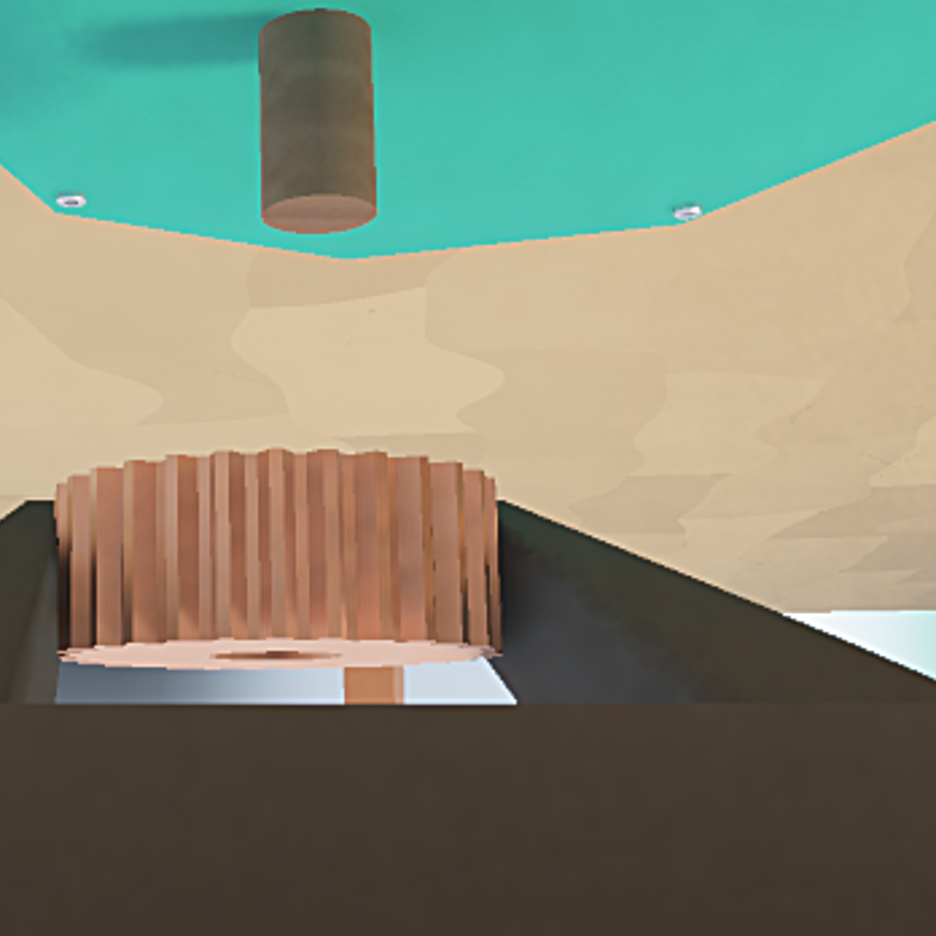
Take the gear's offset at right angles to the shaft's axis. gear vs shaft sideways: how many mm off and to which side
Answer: 5.7 mm, left
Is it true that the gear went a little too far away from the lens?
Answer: No
